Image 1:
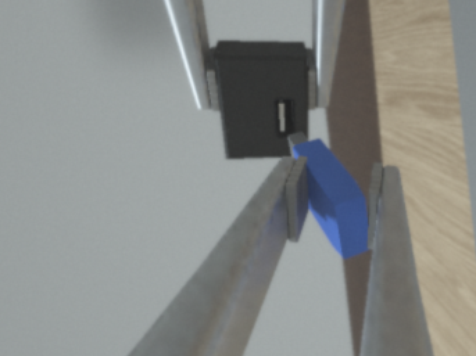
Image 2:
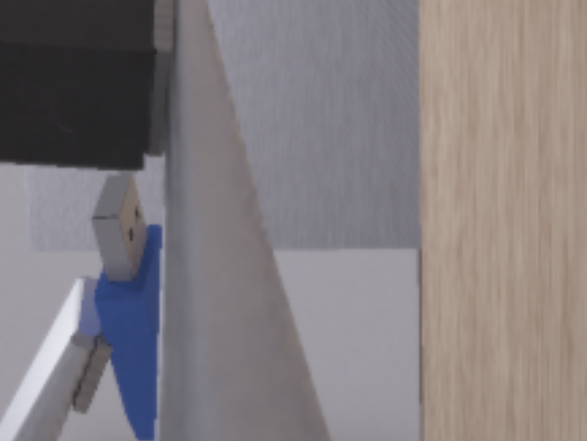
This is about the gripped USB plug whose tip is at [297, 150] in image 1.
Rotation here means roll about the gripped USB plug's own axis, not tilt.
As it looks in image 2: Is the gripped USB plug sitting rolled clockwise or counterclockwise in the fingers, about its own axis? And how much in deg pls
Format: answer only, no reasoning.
8° clockwise
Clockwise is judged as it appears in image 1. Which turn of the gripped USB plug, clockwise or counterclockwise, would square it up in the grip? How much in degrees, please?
8° clockwise
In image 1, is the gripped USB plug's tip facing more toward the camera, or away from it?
away
